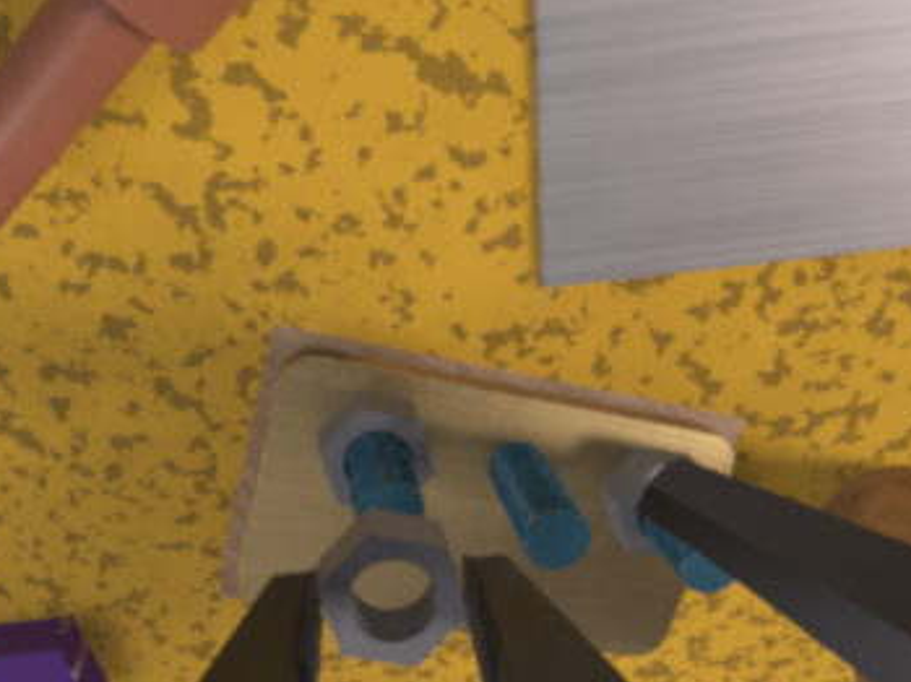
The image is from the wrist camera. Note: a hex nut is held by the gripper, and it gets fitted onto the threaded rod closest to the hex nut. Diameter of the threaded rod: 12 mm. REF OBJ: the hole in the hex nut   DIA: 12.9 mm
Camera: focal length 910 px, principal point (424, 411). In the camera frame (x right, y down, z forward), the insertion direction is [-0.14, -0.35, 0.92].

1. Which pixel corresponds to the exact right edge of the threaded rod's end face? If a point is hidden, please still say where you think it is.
(424, 506)
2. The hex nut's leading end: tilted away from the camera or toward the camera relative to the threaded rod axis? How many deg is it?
6° away
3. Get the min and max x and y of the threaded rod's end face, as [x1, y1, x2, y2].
[355, 482, 425, 545]
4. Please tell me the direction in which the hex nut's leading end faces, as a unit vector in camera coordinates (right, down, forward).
[-0.07, -0.27, 0.96]
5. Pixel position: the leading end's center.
(390, 571)
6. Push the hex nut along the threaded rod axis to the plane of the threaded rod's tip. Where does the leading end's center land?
(383, 536)
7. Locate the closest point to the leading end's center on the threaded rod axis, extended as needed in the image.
(398, 547)
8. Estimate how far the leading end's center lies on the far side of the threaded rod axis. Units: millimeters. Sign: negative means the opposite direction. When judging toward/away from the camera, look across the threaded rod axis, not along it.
4
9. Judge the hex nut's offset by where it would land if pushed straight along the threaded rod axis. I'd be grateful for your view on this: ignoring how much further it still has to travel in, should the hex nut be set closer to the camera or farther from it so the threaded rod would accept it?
closer
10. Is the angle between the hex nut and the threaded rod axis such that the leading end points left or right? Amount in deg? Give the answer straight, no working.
3° right
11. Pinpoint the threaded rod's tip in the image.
(390, 514)
